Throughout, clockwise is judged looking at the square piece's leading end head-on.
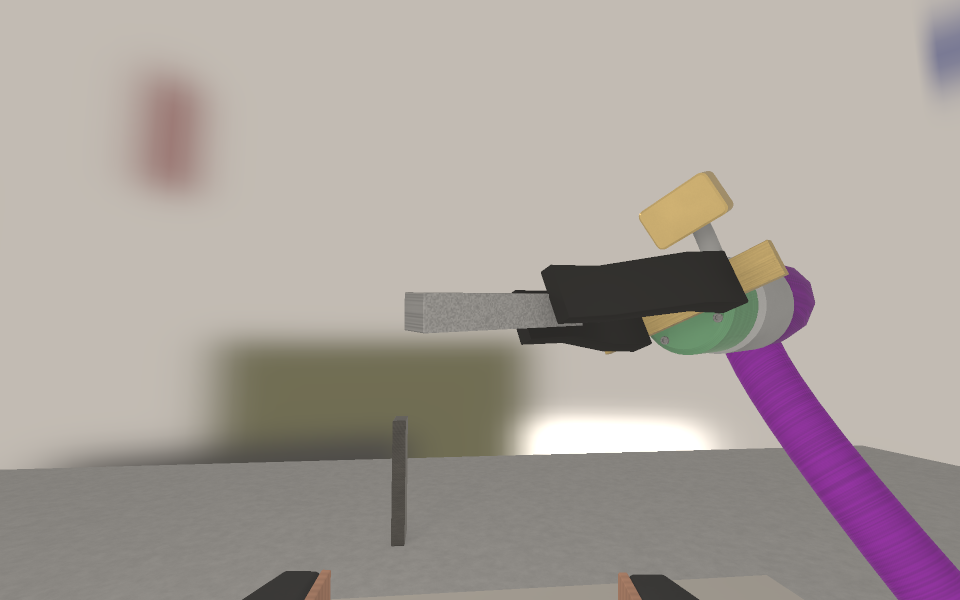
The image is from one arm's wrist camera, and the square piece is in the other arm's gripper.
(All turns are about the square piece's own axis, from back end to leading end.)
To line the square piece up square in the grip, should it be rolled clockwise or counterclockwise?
counterclockwise
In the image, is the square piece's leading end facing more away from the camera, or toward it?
toward
